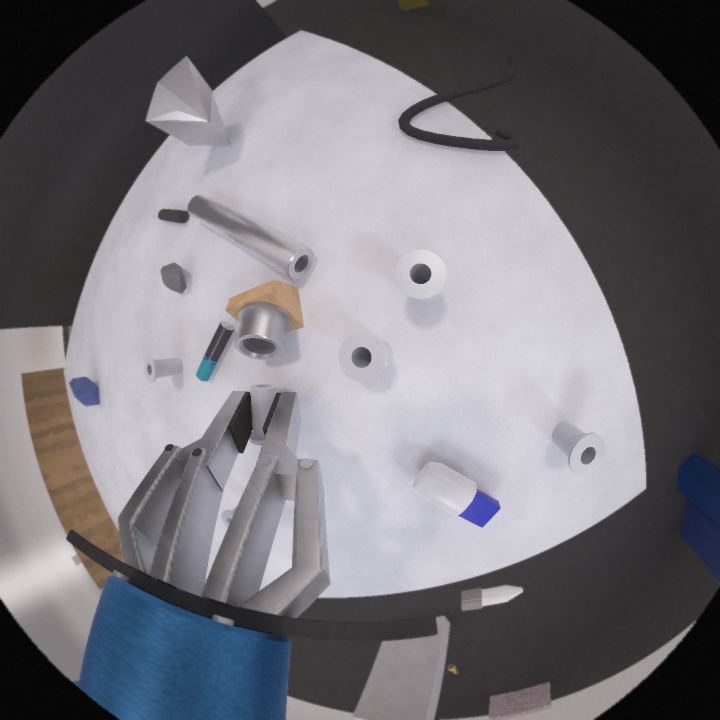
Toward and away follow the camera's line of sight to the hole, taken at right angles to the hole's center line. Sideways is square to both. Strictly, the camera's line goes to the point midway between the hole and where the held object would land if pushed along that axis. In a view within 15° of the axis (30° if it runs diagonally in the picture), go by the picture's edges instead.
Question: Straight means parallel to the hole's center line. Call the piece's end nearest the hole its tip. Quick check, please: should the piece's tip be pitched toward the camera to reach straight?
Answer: No

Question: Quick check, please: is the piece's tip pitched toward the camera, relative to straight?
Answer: Yes

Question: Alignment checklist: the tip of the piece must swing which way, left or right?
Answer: right

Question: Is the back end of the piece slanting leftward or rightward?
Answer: It slants rightward.

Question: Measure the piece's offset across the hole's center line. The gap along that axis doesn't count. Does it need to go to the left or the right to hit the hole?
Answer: left

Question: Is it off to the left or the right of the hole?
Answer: right

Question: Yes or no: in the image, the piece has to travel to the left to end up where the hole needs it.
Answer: Yes

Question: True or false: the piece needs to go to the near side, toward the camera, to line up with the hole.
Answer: True
